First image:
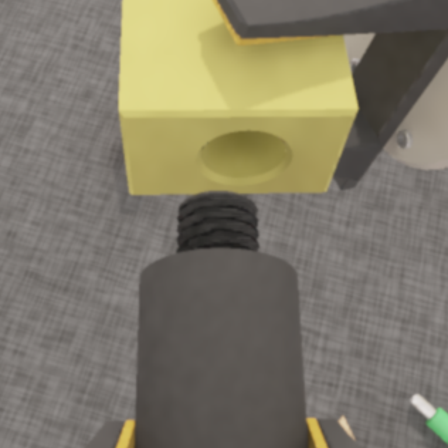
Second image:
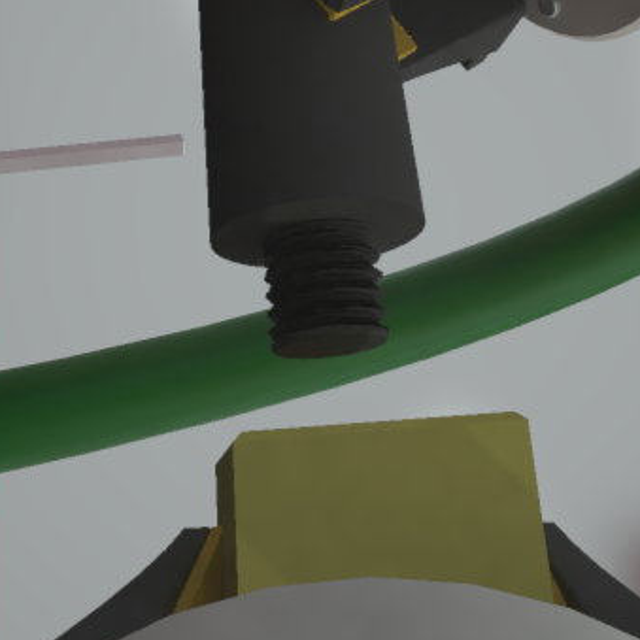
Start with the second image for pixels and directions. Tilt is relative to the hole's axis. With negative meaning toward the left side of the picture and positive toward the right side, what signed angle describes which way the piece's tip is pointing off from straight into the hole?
+2°
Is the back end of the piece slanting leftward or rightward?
It slants leftward.
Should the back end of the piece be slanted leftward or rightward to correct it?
It should be slanted rightward.
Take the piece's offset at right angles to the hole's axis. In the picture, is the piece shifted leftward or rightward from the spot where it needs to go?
It's shifted leftward.
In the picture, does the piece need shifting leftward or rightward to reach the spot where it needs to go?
It needs shifting rightward.
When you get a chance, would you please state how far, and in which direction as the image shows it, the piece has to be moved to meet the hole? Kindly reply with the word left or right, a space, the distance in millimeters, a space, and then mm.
right 1 mm
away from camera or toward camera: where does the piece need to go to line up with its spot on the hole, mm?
toward camera, 6 mm
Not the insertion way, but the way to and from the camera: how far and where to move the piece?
6 mm closer to the camera
